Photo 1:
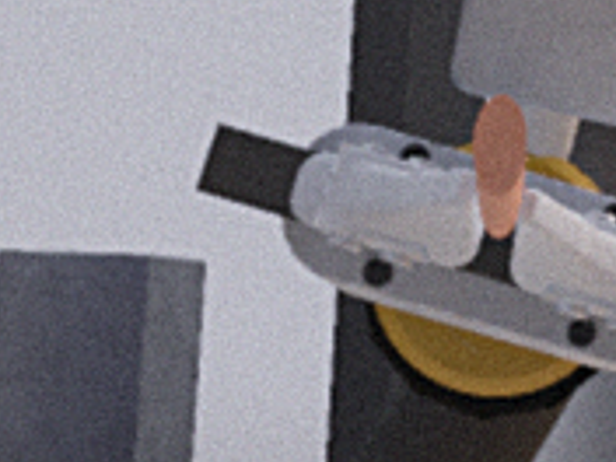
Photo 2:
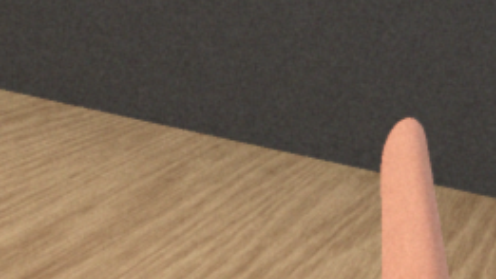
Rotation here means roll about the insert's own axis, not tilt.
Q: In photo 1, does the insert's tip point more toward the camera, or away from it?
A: toward
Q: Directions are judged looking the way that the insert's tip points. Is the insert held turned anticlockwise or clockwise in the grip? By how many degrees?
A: clockwise, 14°
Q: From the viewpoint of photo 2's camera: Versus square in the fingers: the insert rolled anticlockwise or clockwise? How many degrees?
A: clockwise, 14°
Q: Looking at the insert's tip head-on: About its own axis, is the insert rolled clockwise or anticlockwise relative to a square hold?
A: anticlockwise
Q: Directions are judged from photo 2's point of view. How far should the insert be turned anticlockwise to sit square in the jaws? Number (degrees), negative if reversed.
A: +14
